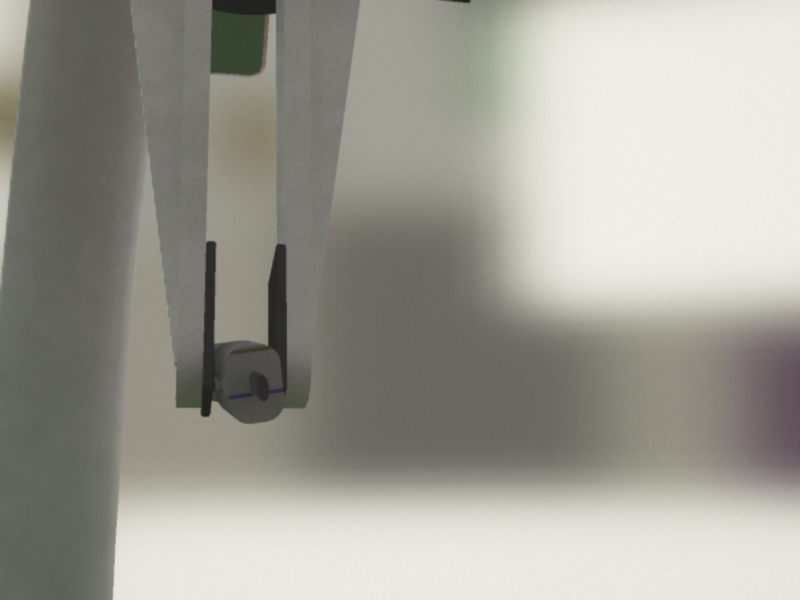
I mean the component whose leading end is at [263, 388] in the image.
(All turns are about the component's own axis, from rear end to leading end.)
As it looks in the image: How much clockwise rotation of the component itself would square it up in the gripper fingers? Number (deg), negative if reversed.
+8

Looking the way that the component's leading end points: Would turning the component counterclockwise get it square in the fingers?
yes

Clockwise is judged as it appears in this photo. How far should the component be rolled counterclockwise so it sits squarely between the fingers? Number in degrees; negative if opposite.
-8

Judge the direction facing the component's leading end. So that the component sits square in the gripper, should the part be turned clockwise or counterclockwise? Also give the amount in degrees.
clockwise, 8°
